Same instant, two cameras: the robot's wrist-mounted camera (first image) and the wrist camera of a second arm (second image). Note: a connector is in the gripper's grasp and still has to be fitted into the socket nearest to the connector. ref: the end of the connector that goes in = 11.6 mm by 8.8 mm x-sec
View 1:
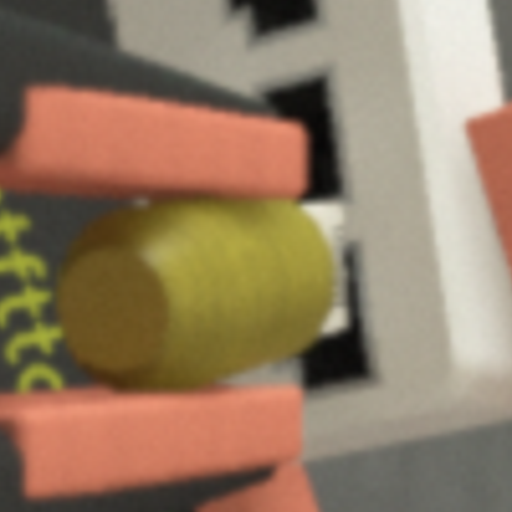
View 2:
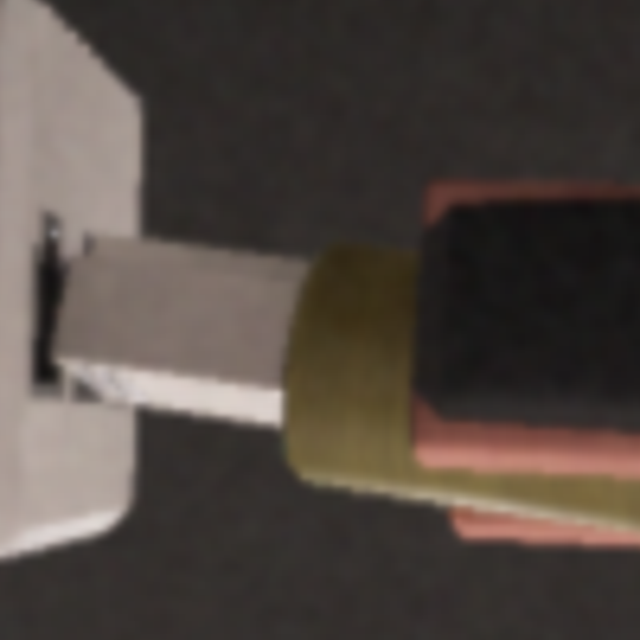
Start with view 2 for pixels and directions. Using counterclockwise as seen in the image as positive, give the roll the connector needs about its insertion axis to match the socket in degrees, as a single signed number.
10.6
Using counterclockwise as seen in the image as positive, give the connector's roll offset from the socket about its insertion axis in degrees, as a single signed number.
-10.6
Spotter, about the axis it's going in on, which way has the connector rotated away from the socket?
Clockwise
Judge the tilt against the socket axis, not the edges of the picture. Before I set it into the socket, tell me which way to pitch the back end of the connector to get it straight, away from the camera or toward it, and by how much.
Away from the camera by 12.4°
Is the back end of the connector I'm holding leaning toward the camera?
Yes.
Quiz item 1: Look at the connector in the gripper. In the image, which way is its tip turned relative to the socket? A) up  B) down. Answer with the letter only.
A
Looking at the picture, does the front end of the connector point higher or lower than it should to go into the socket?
higher
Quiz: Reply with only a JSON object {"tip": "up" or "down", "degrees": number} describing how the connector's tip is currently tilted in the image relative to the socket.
{"tip": "up", "degrees": 6.7}
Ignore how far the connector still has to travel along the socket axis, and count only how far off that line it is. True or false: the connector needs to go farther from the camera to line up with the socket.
False
